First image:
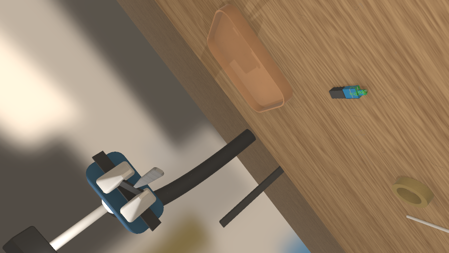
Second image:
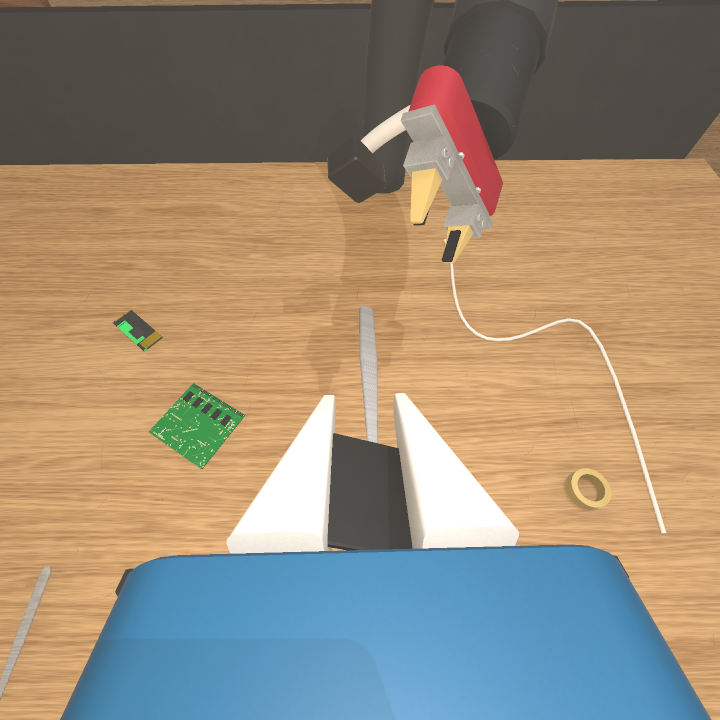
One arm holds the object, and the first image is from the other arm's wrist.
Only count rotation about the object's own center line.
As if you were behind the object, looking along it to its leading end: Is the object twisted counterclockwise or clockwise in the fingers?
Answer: Clockwise
